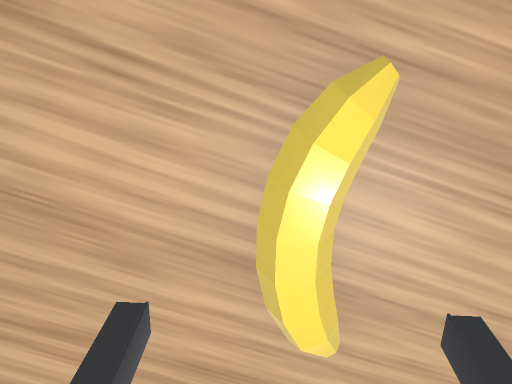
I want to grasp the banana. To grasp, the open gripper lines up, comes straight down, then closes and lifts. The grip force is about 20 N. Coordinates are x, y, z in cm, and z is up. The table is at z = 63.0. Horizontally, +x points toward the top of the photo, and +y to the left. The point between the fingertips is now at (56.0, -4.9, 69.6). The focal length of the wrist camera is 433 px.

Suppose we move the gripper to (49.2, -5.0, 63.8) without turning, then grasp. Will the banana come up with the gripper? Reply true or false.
false
